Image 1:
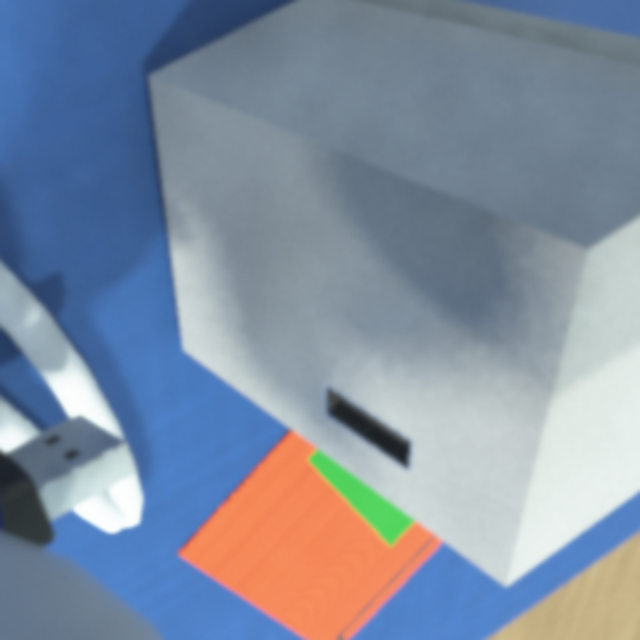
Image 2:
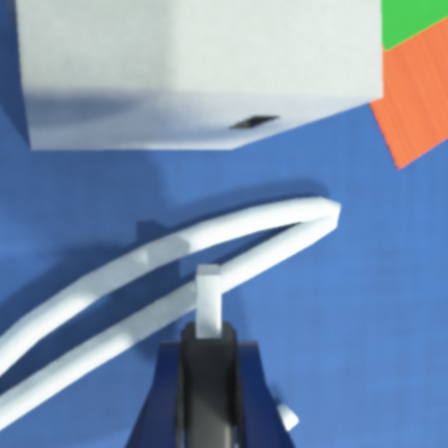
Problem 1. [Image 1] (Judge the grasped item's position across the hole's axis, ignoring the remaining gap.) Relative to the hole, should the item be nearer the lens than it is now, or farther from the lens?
Nearer
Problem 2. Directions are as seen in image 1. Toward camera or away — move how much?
6 mm toward the camera.
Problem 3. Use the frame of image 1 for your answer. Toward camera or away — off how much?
6 mm away from the camera.
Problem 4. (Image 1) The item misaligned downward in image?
No
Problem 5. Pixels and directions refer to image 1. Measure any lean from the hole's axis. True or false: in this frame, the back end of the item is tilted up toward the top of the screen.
True
